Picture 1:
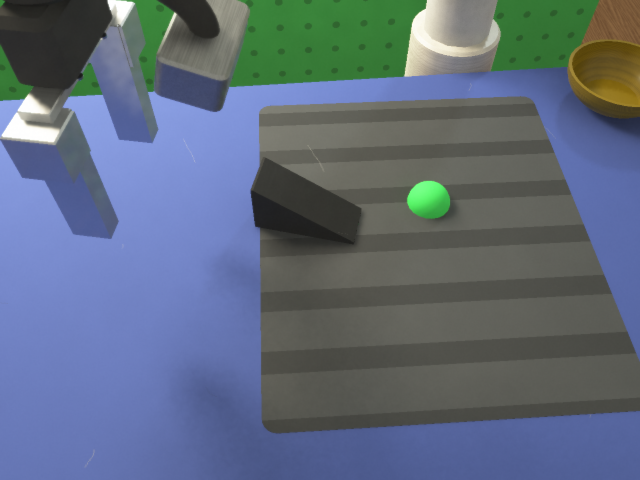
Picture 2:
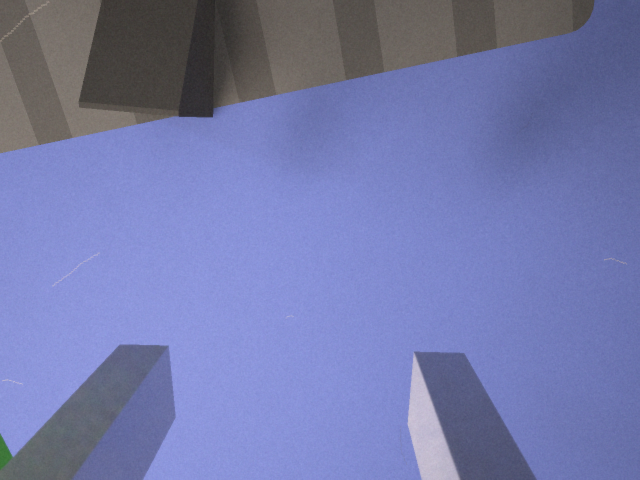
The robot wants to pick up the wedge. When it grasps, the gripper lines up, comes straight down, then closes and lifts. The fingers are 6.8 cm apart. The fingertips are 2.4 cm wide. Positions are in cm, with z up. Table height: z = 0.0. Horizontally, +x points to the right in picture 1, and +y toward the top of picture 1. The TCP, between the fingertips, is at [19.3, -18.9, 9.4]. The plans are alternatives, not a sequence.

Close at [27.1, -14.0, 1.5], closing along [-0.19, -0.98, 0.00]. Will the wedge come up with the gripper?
Yes.

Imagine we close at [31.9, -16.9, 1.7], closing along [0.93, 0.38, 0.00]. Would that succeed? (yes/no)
no

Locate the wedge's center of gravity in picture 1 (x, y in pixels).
[294, 204]
